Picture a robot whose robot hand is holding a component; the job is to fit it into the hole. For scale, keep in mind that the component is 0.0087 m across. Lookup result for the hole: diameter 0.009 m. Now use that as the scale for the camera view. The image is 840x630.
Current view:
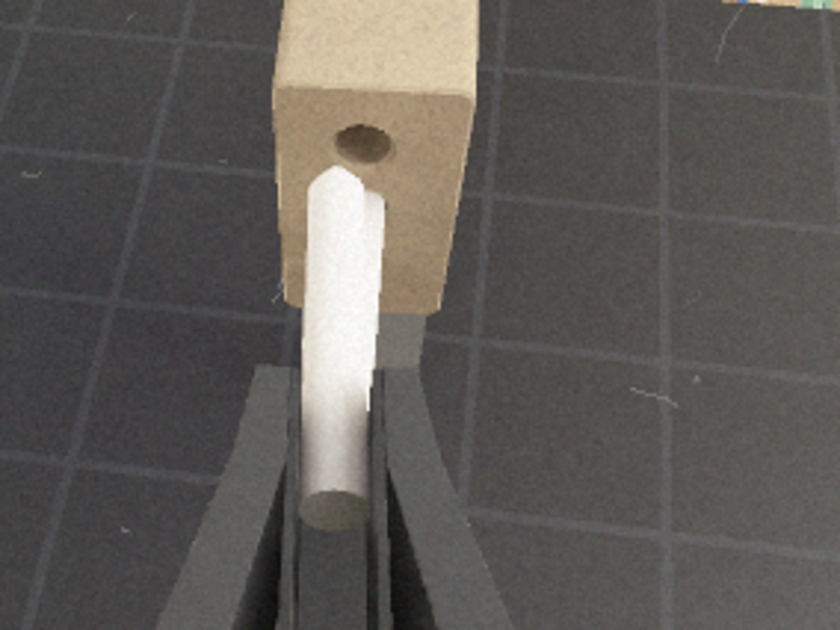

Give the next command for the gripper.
Tilt the component's tail end 3.3° left and 11.4° to the far side, pivoting on its tip. Shift the component 3.7 mm right. Then push it straight in.
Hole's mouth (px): (362, 149)
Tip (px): (336, 173)
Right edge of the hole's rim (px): (390, 152)
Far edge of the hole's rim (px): (360, 169)
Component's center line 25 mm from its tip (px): (336, 282)
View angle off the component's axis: 37.3°
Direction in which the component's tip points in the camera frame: [0.03, -0.80, 0.60]
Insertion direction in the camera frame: [0.09, -0.90, 0.43]
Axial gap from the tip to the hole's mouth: 4.7 mm
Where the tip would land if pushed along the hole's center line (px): (339, 150)
